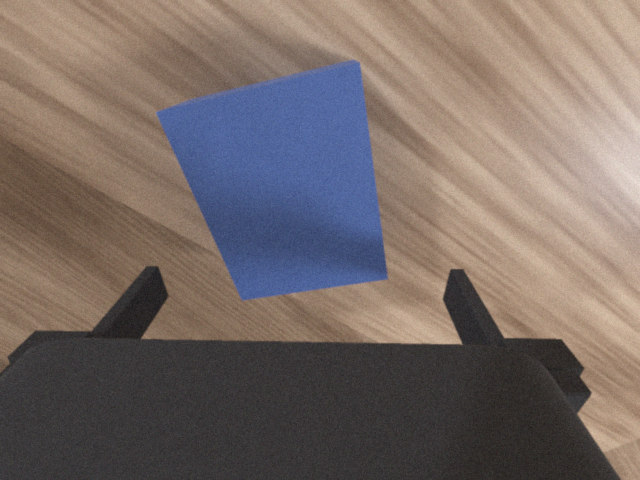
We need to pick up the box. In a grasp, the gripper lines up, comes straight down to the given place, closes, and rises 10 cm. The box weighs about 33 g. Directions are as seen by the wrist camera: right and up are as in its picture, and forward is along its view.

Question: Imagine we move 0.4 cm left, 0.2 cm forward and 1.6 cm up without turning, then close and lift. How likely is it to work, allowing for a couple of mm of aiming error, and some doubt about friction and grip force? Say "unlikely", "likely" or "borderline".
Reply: borderline

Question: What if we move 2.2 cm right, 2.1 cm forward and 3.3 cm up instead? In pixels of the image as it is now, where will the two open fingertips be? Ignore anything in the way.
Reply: (238, 201) and (477, 202)

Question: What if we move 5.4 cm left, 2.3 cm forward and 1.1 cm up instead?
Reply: (68, 250) and (301, 252)

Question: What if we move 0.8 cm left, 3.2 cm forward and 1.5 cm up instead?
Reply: (179, 241) and (400, 243)

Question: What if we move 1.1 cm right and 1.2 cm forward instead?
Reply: (204, 278) and (460, 280)

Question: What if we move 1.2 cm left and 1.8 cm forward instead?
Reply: (157, 276) and (400, 278)

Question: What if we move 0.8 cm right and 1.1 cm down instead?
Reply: (185, 310) and (468, 314)
